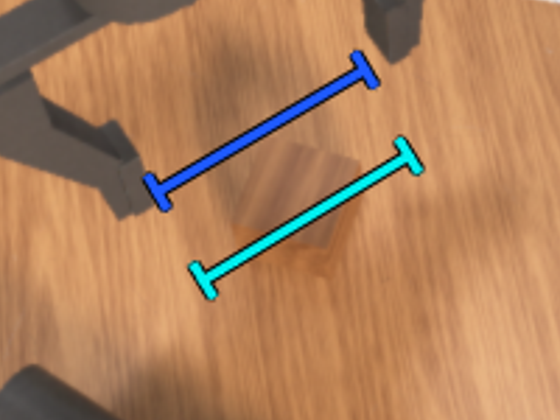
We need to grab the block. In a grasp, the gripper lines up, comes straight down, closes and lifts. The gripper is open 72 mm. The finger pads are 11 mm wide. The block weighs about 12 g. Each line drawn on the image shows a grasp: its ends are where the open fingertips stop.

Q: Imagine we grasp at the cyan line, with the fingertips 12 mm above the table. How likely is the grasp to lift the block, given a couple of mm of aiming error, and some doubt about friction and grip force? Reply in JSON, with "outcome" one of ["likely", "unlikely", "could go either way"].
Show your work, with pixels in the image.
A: Open fingertips: (203, 280) and (408, 155)
Way in: clear.
The fingers overlap it by 11 mm from their tips.
Width at the pads: 41 mm
Once gripped, the pads press on it about 10° from head-on.
Weight: about 12 g
Center of mass: (298, 207), 4 mm horizontally from the middle of where it's gripped
The pads can hold that.
Answer: {"outcome": "likely"}
